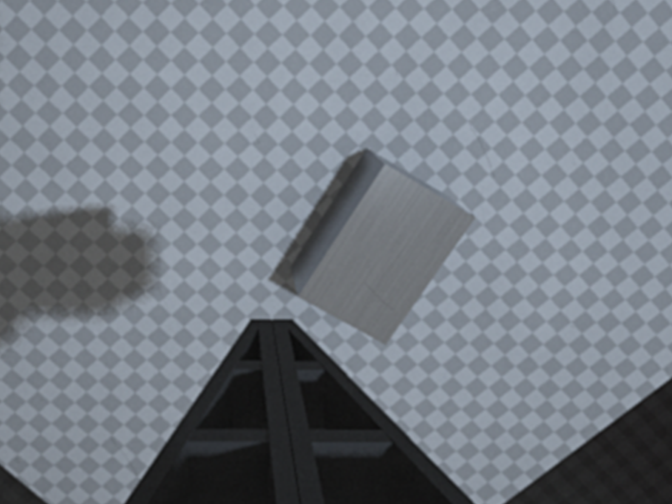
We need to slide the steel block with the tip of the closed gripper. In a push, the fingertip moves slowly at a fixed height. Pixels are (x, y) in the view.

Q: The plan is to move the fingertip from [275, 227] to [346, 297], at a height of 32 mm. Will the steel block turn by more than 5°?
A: Yes.
